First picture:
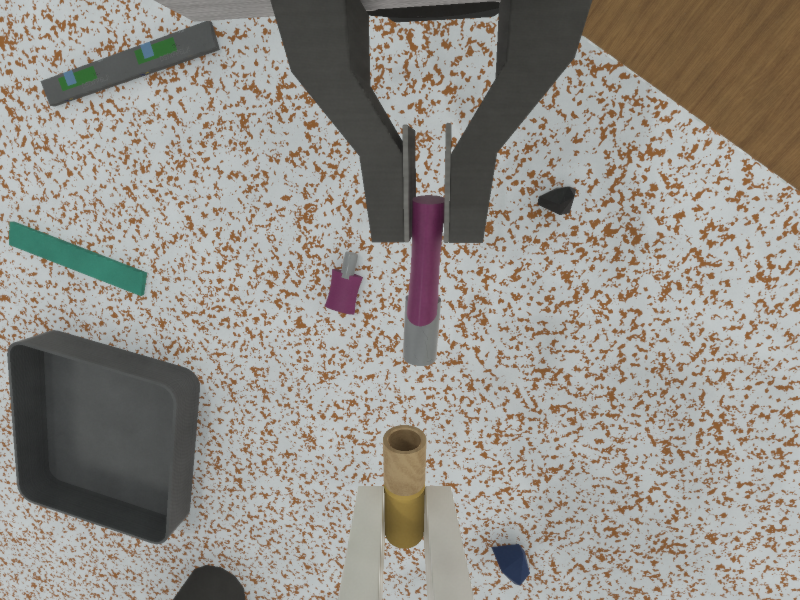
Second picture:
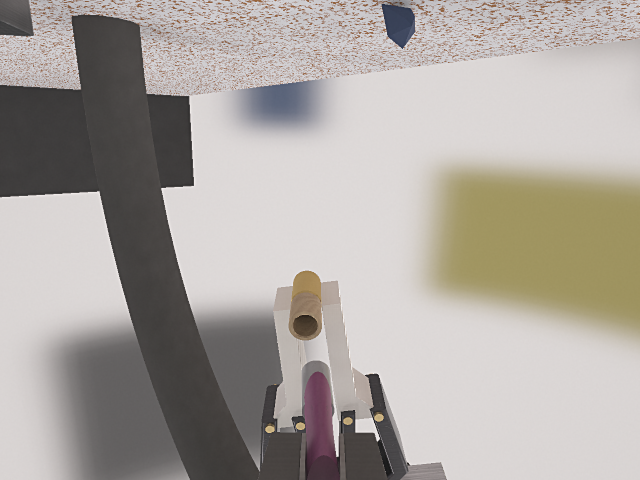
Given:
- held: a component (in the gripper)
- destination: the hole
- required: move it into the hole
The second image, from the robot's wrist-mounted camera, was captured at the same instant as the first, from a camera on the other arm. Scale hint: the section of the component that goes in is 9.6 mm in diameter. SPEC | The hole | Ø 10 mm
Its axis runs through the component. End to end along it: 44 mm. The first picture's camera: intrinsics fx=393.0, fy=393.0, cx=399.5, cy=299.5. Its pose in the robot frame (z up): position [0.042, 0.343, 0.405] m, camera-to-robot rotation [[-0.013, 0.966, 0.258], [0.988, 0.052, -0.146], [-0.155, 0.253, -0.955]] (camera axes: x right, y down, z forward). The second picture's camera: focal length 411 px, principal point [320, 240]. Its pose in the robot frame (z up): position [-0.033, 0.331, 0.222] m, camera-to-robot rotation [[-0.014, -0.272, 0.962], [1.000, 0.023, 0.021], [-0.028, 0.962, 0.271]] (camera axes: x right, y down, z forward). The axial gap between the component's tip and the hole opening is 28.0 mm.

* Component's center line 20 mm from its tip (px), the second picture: [318, 416]
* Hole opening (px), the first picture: [404, 438]
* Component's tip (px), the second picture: [315, 371]
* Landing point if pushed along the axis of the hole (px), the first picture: [417, 439]
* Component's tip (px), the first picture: [419, 358]
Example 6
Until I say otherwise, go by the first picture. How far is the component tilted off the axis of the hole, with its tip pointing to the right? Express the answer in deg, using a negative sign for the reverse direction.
-2
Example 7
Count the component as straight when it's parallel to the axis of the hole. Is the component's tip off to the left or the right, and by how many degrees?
The left, 2°
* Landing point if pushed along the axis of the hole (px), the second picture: [315, 325]
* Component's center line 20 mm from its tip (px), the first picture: [423, 291]
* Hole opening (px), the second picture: [305, 326]
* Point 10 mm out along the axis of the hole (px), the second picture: [304, 340]
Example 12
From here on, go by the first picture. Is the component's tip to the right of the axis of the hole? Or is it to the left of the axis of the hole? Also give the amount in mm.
4.1 mm right
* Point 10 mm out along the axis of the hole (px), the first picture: [404, 411]
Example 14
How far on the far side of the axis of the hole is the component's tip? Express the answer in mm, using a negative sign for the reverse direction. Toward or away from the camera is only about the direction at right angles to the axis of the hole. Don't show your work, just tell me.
-0.1
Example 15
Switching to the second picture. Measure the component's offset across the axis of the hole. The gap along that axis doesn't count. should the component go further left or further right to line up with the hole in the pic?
further left
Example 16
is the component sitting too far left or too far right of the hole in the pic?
too far right
